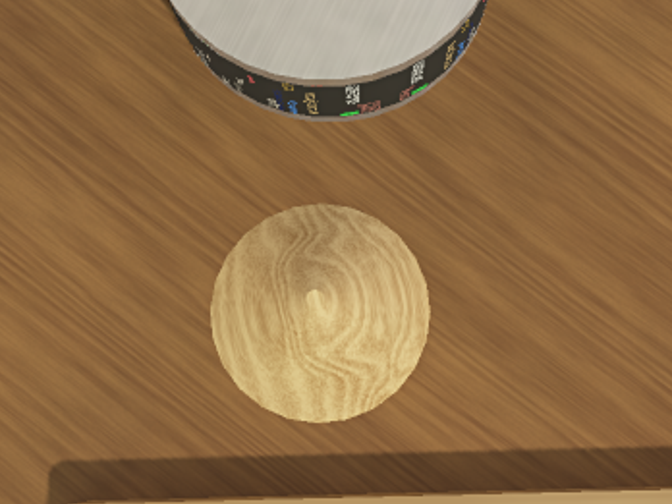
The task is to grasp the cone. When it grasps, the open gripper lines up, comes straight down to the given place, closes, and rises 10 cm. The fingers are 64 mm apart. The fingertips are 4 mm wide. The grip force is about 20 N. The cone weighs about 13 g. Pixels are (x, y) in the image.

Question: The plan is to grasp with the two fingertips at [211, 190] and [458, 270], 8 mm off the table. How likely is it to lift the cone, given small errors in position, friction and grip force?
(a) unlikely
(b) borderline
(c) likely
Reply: a
